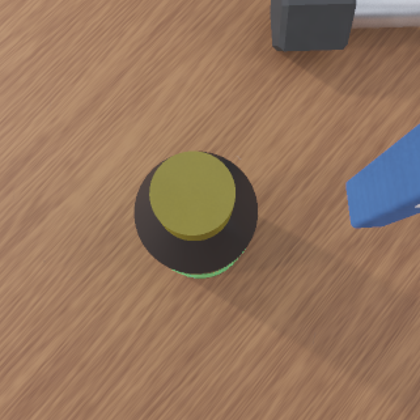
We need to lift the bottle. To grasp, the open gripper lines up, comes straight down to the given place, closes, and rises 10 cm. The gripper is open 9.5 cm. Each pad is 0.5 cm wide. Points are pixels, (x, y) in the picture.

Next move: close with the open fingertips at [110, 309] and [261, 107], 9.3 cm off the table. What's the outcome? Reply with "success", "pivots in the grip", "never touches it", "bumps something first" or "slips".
success
